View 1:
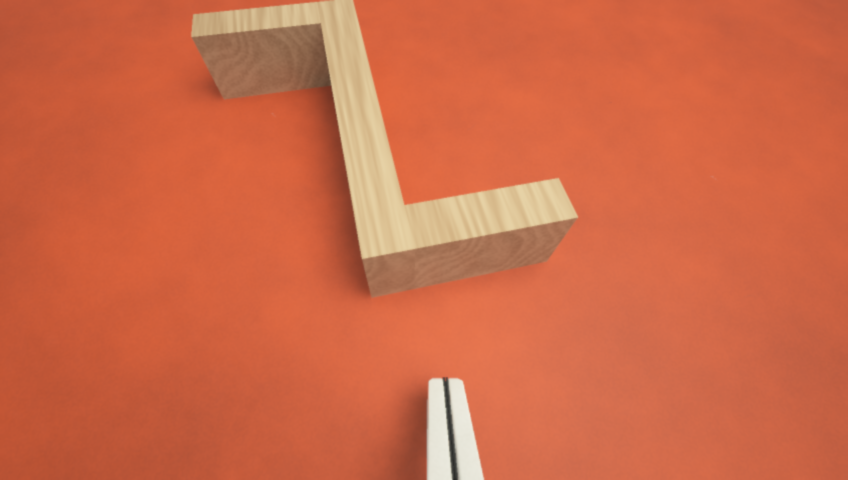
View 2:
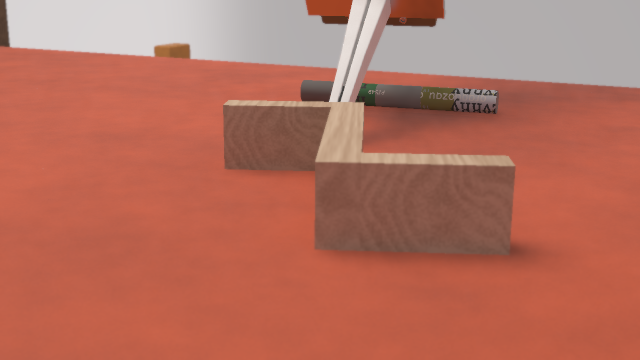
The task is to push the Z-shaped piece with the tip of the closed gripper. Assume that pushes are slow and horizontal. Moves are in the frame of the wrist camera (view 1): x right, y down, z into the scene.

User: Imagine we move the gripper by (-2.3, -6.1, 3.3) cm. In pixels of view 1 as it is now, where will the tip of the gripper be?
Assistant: (380, 193)

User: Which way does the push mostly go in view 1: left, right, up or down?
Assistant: up

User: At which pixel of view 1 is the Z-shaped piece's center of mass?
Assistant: (360, 131)

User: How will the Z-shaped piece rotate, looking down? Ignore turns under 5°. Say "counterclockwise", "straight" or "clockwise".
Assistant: straight
